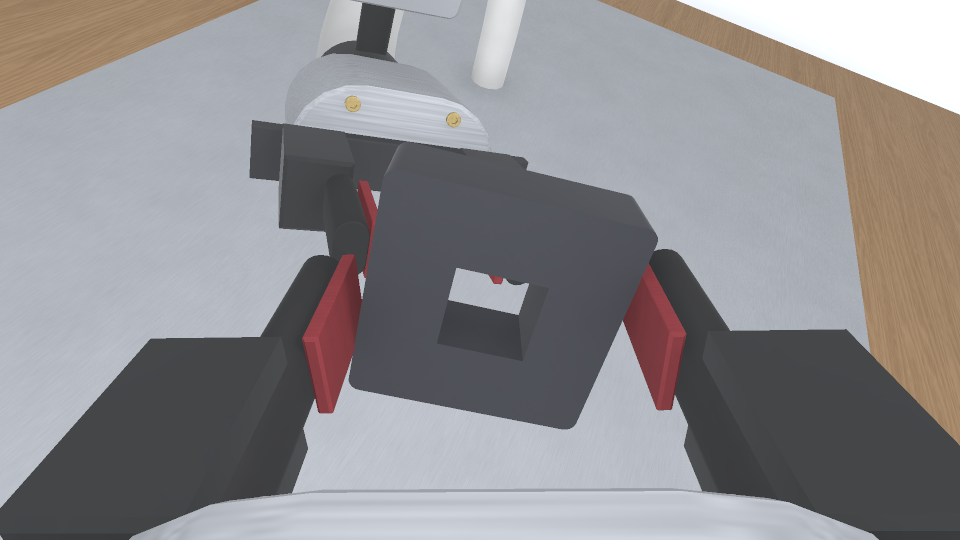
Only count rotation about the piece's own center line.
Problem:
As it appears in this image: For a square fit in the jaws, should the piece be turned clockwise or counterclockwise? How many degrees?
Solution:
15° counterclockwise
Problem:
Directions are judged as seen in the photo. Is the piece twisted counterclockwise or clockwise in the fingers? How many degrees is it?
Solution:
15° clockwise
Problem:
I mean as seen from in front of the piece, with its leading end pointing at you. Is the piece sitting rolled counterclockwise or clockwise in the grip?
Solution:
counterclockwise
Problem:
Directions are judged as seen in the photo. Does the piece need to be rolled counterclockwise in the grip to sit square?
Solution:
yes
